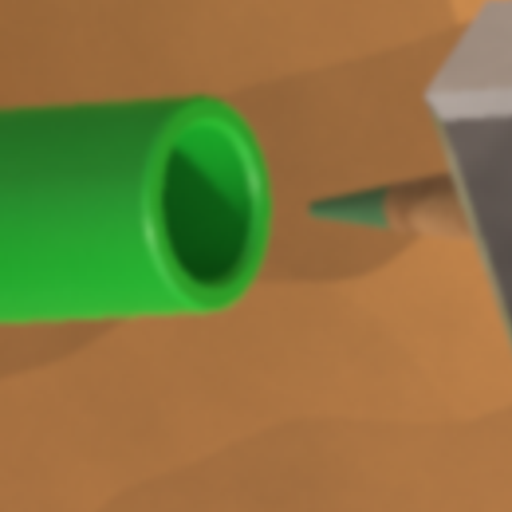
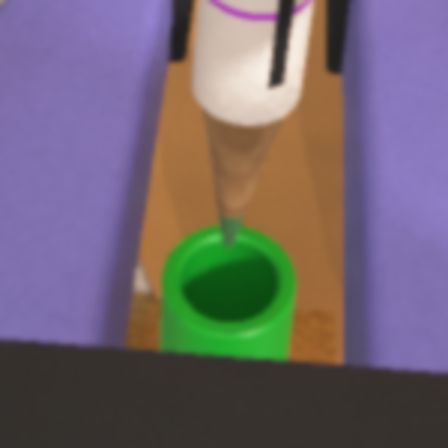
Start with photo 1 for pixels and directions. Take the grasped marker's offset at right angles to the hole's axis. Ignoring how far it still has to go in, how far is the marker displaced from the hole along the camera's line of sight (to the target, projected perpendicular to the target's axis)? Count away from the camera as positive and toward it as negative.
-2 mm
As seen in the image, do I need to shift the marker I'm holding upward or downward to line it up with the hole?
upward
